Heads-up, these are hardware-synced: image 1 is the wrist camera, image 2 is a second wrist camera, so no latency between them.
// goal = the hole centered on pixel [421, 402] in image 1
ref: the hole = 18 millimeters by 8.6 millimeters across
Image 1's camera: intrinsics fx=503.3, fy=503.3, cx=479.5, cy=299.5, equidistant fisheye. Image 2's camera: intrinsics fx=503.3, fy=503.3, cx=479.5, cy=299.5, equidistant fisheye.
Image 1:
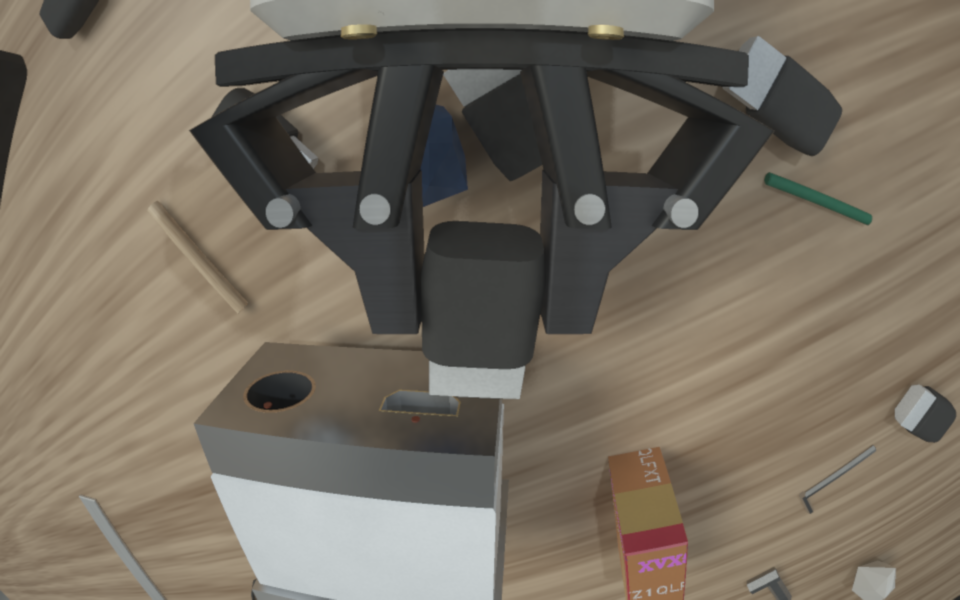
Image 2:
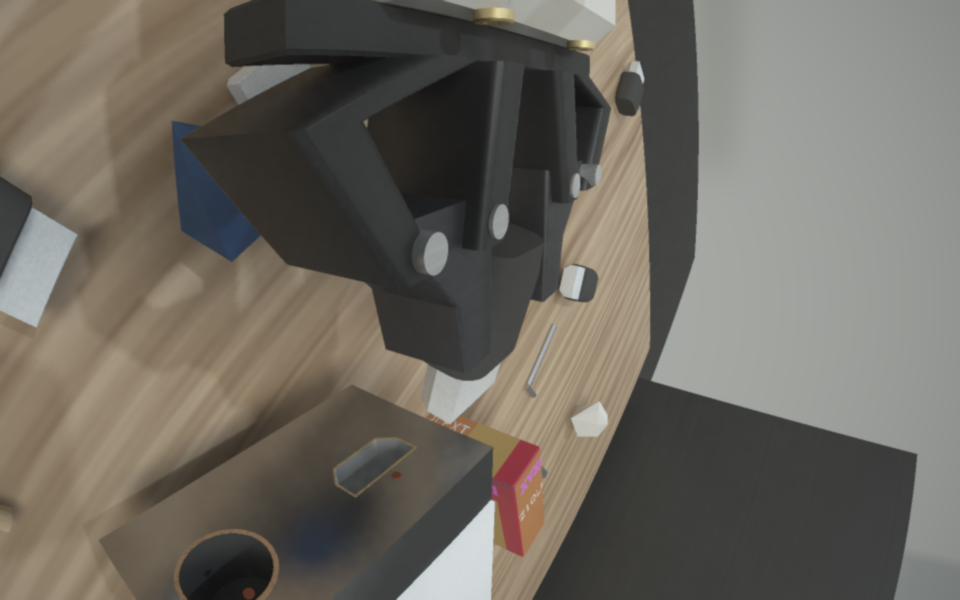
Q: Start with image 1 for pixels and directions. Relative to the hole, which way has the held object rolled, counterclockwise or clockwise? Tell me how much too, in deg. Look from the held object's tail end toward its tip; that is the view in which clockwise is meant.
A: 5 deg counterclockwise

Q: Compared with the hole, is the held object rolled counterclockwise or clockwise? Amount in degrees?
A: 5 deg counterclockwise

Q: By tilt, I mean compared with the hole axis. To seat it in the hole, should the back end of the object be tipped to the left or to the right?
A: left

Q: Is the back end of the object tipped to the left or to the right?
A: right

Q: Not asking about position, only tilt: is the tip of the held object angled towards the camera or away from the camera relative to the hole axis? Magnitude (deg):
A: 14 deg away

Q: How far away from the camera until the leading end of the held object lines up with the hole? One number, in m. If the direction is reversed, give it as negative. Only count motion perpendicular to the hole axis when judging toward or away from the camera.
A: 0.0139

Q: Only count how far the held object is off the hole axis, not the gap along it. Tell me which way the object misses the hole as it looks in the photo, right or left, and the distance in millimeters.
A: Right, 12.0 millimeters
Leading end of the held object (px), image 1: [474, 382]
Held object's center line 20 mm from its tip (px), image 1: [481, 305]
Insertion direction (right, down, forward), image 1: [0.00, 0.92, 0.40]
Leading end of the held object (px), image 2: [455, 393]
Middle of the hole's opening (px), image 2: [370, 461]
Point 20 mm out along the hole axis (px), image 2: [359, 381]
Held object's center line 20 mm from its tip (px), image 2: [479, 305]
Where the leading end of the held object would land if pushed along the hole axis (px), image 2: [456, 447]
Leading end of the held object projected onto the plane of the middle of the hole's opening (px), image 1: [475, 436]

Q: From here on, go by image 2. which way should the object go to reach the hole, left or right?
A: left

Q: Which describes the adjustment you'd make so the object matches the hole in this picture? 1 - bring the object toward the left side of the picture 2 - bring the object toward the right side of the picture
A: 1
